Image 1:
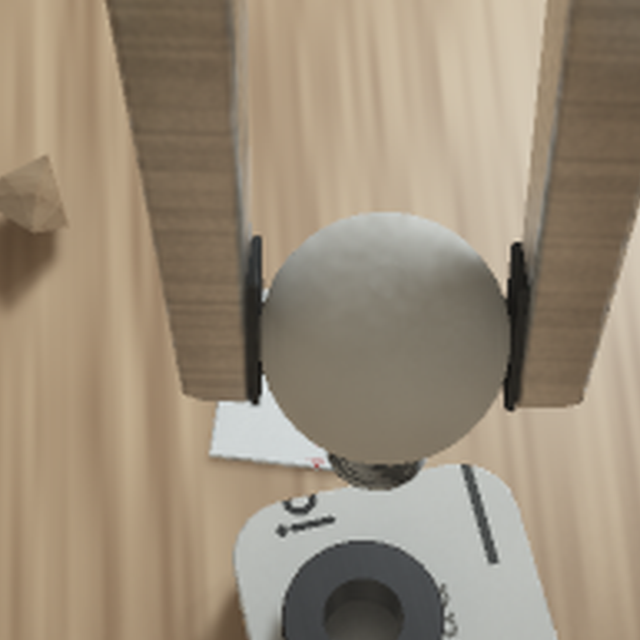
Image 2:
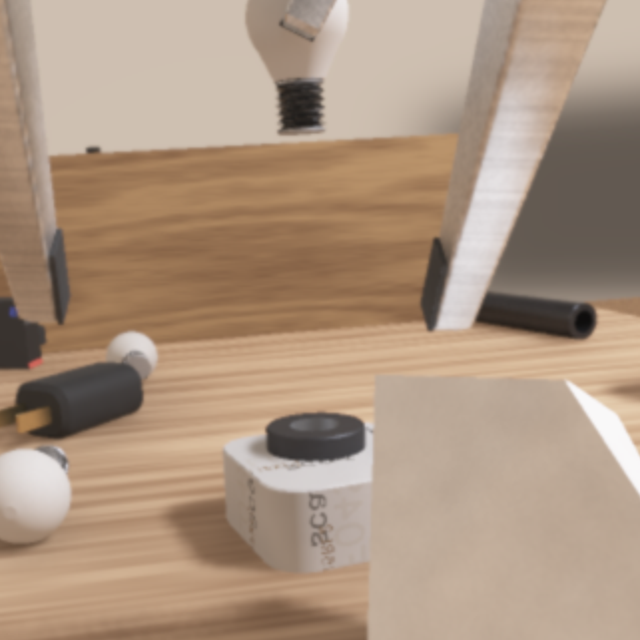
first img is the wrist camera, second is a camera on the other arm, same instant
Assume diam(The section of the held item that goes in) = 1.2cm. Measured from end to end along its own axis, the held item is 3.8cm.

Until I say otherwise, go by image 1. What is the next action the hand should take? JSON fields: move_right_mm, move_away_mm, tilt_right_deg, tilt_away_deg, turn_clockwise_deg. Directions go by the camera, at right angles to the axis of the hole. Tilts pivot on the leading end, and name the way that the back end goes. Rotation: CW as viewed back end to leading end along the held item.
{"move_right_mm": -0.1, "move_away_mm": 0.2, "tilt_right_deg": 0, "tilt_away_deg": 0, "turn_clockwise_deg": 0}
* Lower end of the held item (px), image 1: [377, 443]
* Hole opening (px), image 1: [363, 617]
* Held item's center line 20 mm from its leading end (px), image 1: [382, 367]
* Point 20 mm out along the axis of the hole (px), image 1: [366, 579]
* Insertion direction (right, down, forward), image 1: [-0.02, 0.35, 0.94]
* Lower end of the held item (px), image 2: [301, 133]
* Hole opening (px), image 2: [315, 424]
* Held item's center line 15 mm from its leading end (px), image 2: [298, 67]
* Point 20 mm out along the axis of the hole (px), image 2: [311, 347]
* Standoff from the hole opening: 72.0 mm
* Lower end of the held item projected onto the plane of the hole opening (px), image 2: [314, 424]
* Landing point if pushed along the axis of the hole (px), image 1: [363, 618]
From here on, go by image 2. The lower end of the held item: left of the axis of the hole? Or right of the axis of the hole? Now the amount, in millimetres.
0.2 mm left
